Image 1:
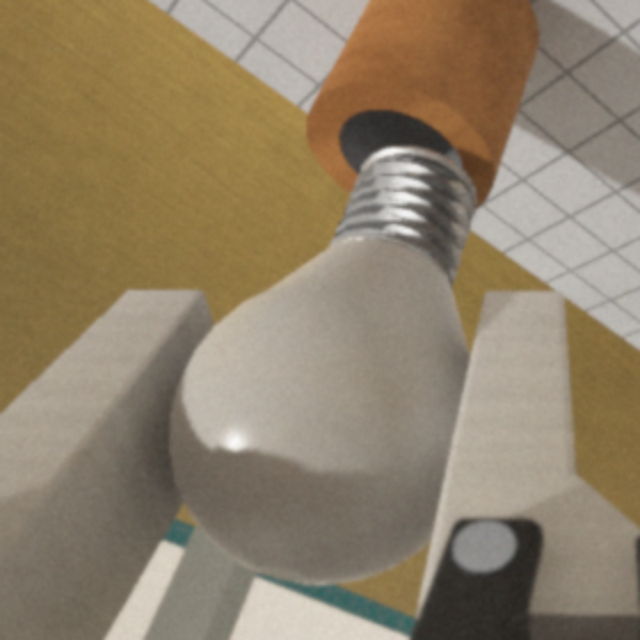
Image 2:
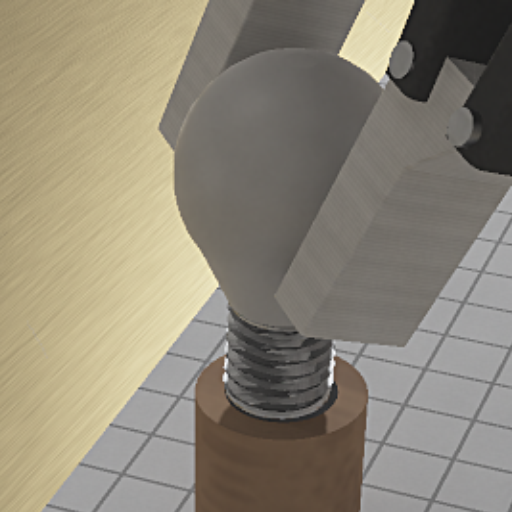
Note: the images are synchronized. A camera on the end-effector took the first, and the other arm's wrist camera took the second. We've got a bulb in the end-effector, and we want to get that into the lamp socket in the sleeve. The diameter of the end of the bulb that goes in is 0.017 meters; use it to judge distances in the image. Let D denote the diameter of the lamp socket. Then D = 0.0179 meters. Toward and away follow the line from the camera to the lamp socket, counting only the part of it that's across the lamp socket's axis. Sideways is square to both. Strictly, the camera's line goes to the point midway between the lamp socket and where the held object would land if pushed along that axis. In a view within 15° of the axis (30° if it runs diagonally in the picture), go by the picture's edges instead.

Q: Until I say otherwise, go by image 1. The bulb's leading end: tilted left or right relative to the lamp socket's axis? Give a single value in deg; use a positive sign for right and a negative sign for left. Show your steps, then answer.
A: Leading end at [421, 186]
50 mm back along its center line: [297, 533]
If it were straight, that would be at [283, 533]
The difference has a component of 12.6 px right
At about 9.8 px/mm, that's 12.6 / 9.8 = 1.3 mm
Its tail end leans asin(1.3 / 50) = 1° that way, so its leading end points left
Answer: -1
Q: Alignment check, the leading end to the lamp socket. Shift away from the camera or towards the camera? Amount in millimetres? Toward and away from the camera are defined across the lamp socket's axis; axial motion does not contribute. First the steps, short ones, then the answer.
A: Image 1: leading end at [421, 186], lamp socket at [400, 157]
Image 2: leading end at [277, 389], lamp socket at [281, 390]
Let g be the gap along the axis, d the offset away from image 1's camera, and s the offset to the right in image 1
s ≈ 4.1 mm
In image 1 it looks 2.5 mm out along the axis: 0.77 g + 0.64 d - 0.01 s = 2.5
In image 2 it looks -0.6 mm across the axis (right is positive): -1.0 d + 0.02 s = -0.6
Solving: g = 2.7 mm, d = 0.7 mm
Answer: towards, 0.7 mm
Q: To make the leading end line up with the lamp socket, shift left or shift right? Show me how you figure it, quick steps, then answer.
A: Leading end at [421, 186], lamp socket at [400, 157]
Gap along the axis ≈ 2.8 mm
Pushed straight in, it lands at [426, 172]
Its miss has a component of 29.6 px right
Scale that way ≈ 7.21 px/mm
Offset = 29.6 / 7.21 = 4.1 mm
Answer: left
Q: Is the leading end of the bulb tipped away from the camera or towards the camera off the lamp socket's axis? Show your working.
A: If it were straight, the bulb would be seen about 52° from end-on
It's seen about 50° from end-on
Its tail end leans 52 - 50 = 2° towards the camera, so its leading end points away from the camera
Answer: away
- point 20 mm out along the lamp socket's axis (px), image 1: [352, 269]
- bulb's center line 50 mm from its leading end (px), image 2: [298, 89]
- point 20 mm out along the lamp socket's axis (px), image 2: [285, 279]
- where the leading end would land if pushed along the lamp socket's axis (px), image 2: [276, 404]
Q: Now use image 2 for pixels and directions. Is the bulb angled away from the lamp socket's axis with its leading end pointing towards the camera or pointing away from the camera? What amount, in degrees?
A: away, 1°
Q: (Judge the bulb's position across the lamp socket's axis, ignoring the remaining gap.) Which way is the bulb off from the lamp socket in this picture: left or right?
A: left
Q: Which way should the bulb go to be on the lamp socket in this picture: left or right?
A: right
